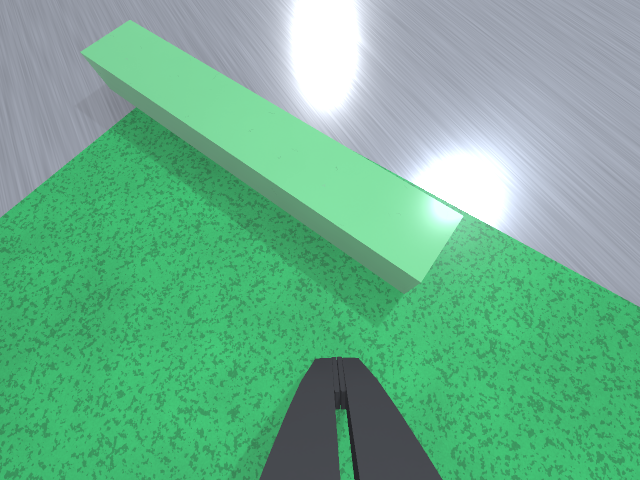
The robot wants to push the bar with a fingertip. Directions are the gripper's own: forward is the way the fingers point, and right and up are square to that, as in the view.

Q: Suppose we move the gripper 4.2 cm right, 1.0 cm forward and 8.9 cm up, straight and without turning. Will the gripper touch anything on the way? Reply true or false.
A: true

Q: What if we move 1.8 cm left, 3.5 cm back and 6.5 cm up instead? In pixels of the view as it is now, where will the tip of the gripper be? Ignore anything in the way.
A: [274, 206]

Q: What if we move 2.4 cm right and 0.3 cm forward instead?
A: [391, 359]
